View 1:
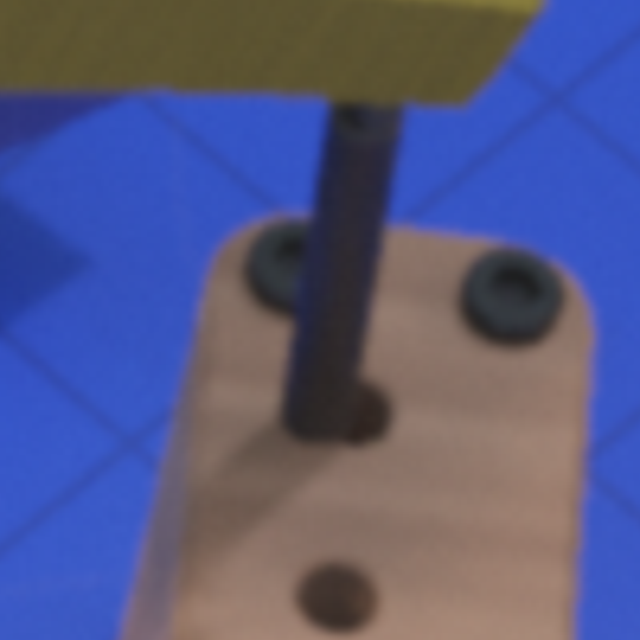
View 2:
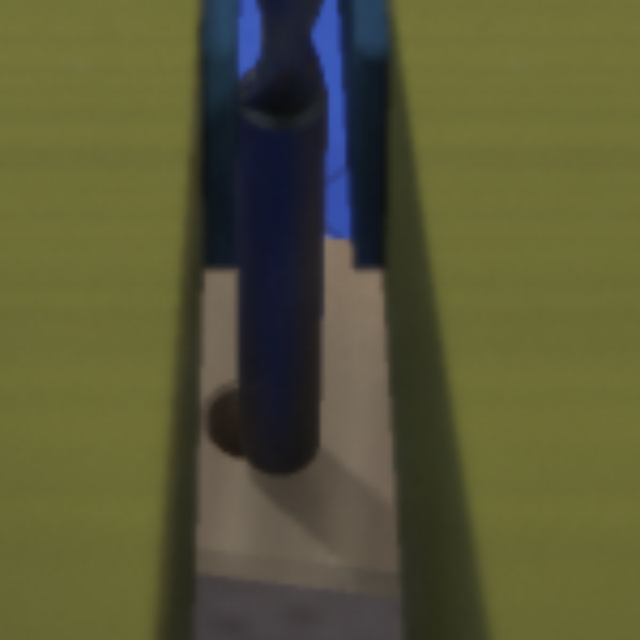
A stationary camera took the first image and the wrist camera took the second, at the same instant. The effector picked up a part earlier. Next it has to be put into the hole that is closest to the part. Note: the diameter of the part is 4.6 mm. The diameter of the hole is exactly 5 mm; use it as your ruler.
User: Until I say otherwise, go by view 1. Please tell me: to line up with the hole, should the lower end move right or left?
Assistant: right

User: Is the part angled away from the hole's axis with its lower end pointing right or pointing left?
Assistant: right

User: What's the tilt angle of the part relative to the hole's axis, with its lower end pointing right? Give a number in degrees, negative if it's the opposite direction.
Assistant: 3

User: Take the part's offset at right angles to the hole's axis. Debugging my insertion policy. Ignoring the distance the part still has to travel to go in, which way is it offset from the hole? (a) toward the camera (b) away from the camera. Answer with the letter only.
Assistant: a
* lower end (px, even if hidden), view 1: (315, 419)
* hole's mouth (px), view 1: (352, 410)
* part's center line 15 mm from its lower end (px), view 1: (339, 271)
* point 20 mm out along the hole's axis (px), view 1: (405, 218)
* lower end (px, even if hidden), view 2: (279, 444)
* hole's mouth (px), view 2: (249, 418)
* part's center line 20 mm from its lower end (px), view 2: (280, 224)
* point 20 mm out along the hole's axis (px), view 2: (258, 185)
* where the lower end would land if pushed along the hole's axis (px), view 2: (278, 457)
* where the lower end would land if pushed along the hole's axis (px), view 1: (312, 431)
